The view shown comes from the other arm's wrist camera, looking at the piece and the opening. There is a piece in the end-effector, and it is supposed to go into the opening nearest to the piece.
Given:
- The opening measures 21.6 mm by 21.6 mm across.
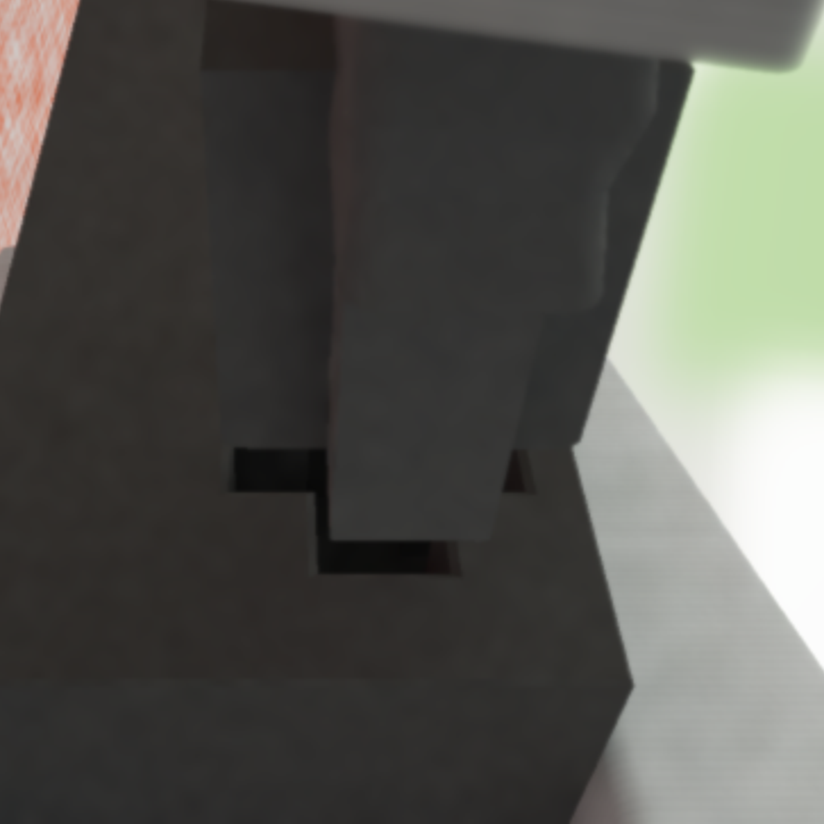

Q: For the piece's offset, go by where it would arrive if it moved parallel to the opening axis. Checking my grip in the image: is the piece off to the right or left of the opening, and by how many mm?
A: Right, 1.1 mm
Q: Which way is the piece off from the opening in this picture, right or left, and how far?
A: Right, 1.1 mm
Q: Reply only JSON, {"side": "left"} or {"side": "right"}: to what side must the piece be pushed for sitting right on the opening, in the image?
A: {"side": "left"}
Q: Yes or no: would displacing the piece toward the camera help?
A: No
